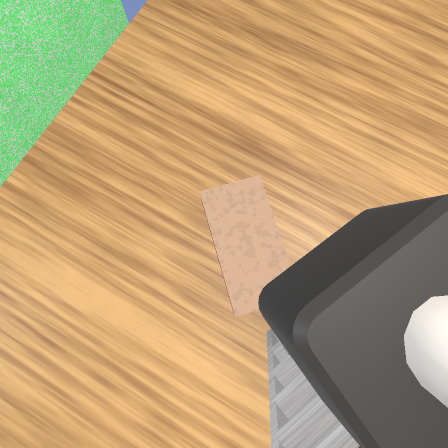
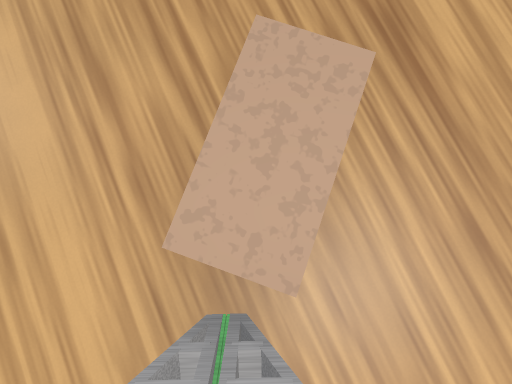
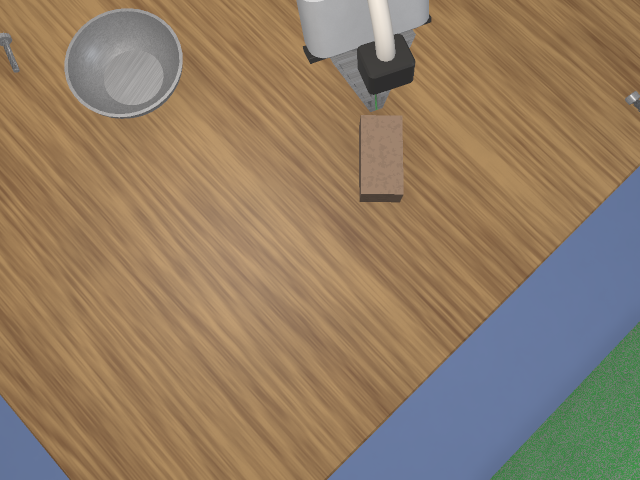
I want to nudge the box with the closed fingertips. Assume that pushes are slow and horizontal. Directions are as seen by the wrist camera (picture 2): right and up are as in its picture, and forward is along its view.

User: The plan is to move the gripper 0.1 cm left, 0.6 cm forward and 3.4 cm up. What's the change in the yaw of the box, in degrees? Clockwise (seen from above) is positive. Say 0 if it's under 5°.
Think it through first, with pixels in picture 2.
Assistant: The push goes from (227, 330) to (226, 220).
In picture 2, it goes mostly up.
The center of mass is at (272, 158). Projected to the push's height, it's at (271, 165).
The push's line passes left of the center of mass.
Pushing up, left of the center of mass, turns it clockwise.
Answer: 8

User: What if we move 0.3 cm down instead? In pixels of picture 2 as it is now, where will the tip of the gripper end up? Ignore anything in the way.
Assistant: (227, 341)

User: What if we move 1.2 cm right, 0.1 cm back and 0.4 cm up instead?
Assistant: (265, 319)
